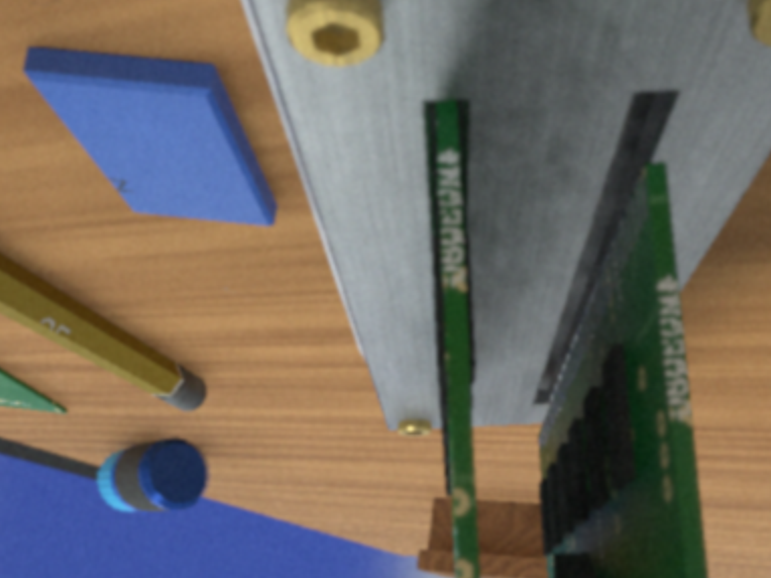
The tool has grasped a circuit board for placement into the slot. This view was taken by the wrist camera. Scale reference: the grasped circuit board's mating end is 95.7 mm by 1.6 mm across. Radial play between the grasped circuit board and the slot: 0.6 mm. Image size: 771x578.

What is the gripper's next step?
It's lined up and straight, so push it straight in.
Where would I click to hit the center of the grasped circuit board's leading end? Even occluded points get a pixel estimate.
[576, 352]
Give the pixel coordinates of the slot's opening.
[575, 313]
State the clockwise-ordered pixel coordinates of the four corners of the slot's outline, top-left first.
[634, 105], [669, 104], [549, 404], [534, 404]
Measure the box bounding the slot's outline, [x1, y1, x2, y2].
[534, 104, 669, 404]
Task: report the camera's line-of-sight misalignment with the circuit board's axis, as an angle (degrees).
72.7
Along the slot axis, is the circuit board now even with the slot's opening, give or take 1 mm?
no
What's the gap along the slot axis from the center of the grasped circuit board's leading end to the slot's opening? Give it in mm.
5.2 mm
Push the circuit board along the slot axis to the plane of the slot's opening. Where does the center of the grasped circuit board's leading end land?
[573, 314]
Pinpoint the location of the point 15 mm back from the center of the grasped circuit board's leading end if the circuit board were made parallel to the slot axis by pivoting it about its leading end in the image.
[584, 466]
